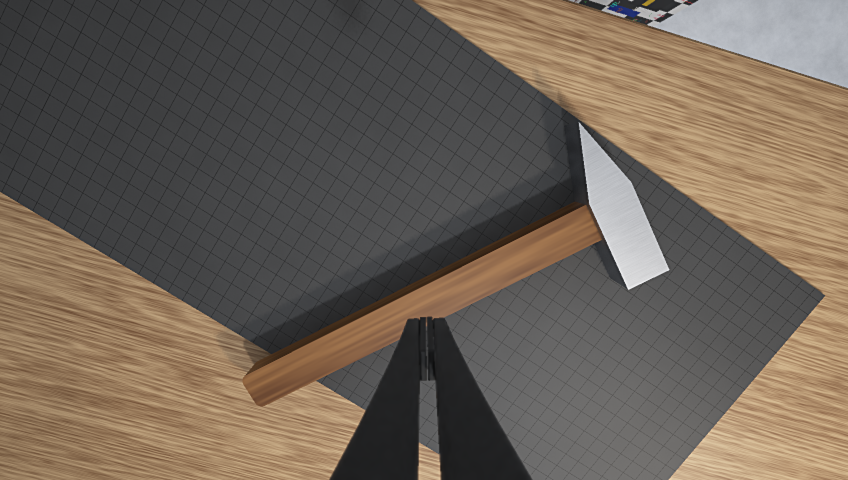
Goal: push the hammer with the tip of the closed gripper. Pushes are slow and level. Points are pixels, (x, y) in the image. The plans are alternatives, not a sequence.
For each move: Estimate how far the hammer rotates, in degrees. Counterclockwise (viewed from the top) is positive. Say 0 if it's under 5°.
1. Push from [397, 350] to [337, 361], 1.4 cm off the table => 0
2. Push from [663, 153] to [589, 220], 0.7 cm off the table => 0
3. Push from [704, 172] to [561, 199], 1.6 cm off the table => 30
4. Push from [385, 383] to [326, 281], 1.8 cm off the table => -19
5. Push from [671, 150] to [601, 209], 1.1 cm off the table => 0
